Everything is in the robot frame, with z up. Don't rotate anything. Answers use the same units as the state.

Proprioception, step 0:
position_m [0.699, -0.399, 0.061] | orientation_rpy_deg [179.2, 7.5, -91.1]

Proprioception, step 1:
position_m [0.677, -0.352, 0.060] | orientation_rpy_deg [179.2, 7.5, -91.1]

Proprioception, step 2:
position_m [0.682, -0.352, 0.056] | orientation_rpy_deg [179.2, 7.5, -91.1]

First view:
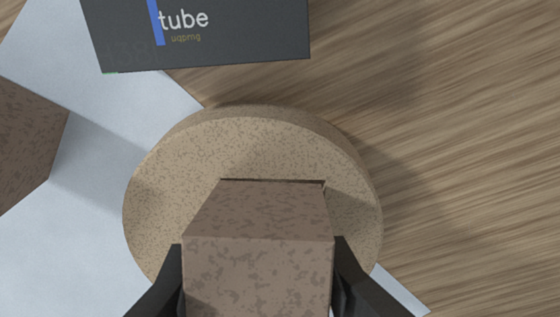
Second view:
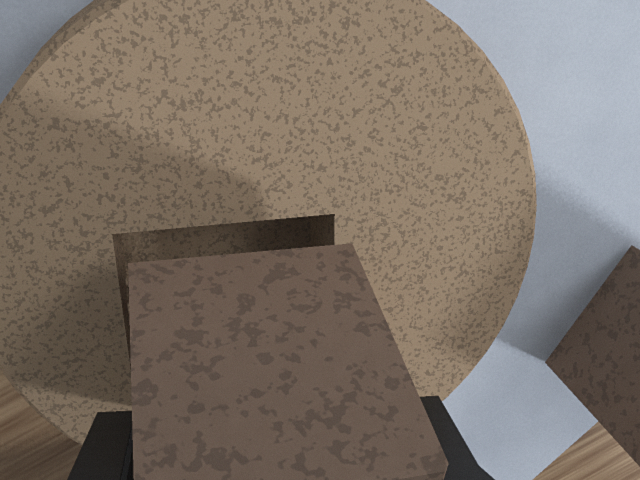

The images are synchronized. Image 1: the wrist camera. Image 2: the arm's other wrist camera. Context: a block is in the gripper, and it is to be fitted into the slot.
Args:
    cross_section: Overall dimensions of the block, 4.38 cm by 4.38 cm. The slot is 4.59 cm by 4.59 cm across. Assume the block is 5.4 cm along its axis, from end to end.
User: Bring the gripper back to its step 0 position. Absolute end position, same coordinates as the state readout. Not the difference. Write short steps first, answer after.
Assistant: Now at [0.682, -0.352, 0.056]
Move by [0.017, -0.047, 0.005]
x: 0.682 + 0.017 = 0.699
y: -0.352 - 0.047 = -0.399
z: 0.056 + 0.005 = 0.061
=> [0.699, -0.399, 0.061]
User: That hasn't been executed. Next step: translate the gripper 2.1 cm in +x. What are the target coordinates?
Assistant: [0.703, -0.352, 0.056]
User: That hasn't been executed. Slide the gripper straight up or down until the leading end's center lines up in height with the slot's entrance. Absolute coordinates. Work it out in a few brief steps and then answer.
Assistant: Now at [0.682, -0.352, 0.056]
Move by [0.000, 0.000, -0.005]
x: 0.682 + 0.000 = 0.682
y: -0.352 + 0.000 = -0.352
z: 0.056 - 0.005 = 0.051
=> [0.682, -0.352, 0.051]
